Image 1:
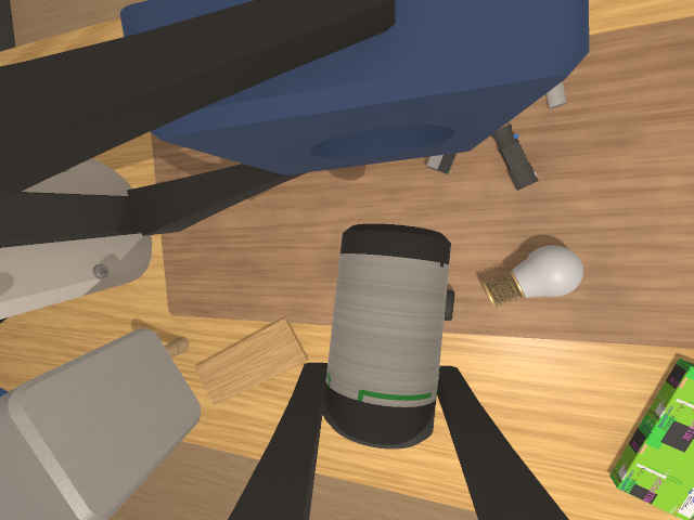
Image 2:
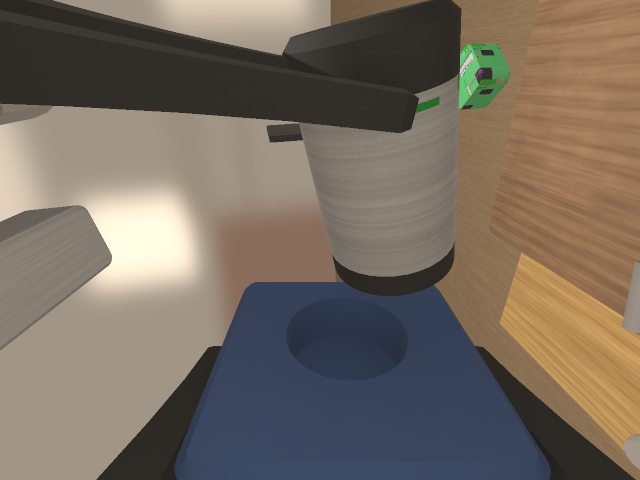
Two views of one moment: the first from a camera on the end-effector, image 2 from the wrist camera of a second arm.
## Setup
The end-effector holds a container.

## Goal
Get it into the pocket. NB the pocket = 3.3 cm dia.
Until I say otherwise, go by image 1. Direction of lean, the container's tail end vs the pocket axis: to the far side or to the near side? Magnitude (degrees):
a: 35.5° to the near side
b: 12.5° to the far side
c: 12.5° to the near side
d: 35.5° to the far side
c
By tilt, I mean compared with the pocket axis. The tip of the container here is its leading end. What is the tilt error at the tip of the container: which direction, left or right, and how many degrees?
Right, 10.9°
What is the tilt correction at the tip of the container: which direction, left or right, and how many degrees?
Left, 10.9°
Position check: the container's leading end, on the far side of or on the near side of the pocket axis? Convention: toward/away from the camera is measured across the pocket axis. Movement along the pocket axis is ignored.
Far side
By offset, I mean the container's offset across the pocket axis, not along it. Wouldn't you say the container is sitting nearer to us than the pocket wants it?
No
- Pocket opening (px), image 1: (380, 144)
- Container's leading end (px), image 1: (396, 232)
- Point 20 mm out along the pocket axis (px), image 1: (388, 231)
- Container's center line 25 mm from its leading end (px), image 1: (386, 325)
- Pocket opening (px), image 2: (346, 331)
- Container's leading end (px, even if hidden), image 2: (392, 260)
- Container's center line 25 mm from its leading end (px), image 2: (381, 167)
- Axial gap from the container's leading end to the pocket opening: 21 mm
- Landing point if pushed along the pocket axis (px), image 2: (385, 327)
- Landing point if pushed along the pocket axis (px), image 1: (389, 151)
